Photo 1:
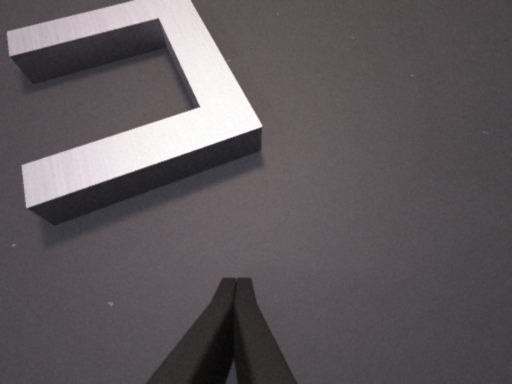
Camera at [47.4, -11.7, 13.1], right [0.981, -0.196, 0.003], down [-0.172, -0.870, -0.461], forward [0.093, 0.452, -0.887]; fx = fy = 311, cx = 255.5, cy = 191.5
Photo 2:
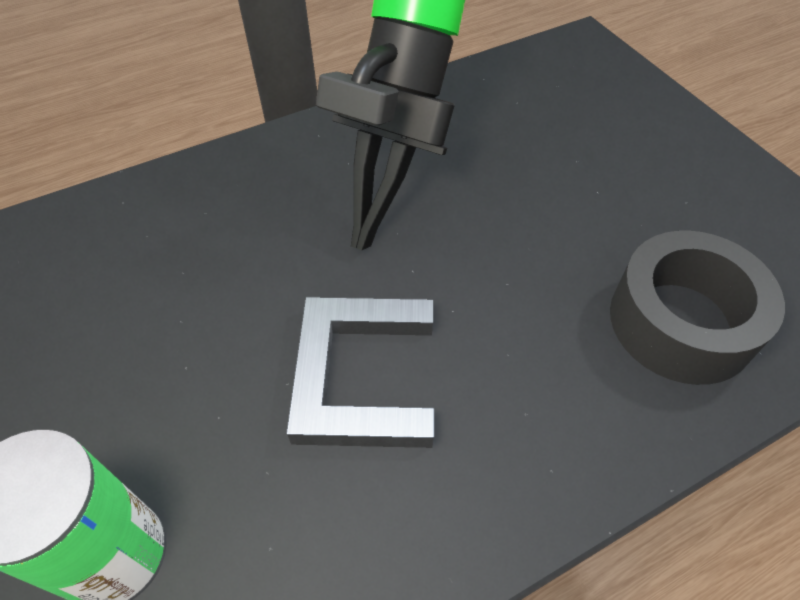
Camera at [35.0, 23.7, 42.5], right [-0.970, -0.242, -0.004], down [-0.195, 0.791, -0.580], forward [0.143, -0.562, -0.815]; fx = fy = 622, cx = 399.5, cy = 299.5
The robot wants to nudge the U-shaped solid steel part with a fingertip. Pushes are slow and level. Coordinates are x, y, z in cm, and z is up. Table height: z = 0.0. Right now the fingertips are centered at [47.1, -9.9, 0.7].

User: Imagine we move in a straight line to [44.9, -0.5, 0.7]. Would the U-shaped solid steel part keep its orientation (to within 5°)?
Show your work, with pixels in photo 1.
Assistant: The push goes from [236, 304] to [163, 122].
In photo 1, it goes mostly up.
The center of mass is at [148, 82]. Projected to the push's height, it's at [150, 86].
The push's line passes through the center of mass.
Pushing up, through the center of mass, slides it with almost no turn.
Answer: Yes
